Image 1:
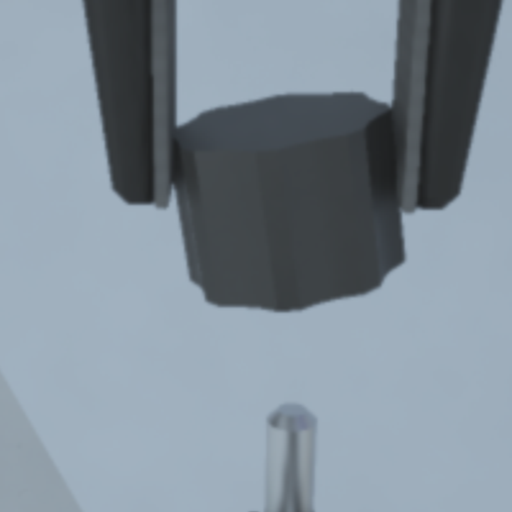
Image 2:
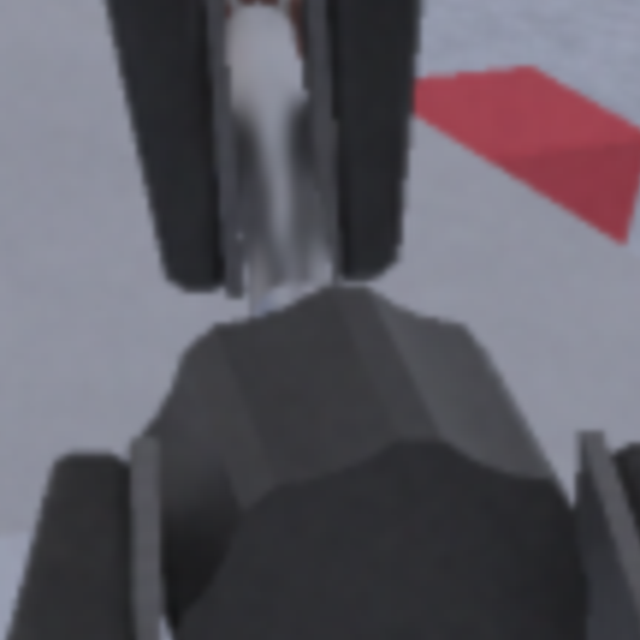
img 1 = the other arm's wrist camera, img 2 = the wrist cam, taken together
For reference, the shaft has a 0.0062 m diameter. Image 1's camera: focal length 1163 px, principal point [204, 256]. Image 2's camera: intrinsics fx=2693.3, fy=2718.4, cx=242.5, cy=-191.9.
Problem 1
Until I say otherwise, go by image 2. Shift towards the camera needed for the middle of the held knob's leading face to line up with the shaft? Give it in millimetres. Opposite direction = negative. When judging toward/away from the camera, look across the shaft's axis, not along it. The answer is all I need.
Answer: -2.4

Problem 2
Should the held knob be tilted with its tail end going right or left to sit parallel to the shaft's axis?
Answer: left

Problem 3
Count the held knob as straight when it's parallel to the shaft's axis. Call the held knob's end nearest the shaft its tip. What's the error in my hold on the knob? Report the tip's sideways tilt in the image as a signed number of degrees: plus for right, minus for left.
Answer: -9°
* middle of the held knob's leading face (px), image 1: [296, 269]
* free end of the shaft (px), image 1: [292, 409]
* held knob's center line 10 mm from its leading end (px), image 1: [285, 185]
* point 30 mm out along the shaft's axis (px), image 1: [300, 169]
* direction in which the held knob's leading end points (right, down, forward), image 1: [0.15, 0.93, 0.34]
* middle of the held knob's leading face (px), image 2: [320, 459]
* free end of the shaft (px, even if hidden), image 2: [296, 333]
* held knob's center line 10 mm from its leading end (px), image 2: [359, 553]
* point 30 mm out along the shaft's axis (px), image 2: [332, 603]
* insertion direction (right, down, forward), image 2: [-0.05, -0.34, 0.94]
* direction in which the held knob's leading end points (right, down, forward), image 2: [-0.20, -0.32, 0.92]
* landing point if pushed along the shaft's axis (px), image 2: [298, 301]
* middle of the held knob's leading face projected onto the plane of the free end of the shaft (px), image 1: [292, 418]

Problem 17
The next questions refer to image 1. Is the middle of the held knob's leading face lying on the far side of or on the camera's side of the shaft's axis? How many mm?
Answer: 2.5 mm to the camera's side

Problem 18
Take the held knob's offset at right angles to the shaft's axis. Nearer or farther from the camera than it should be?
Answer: nearer
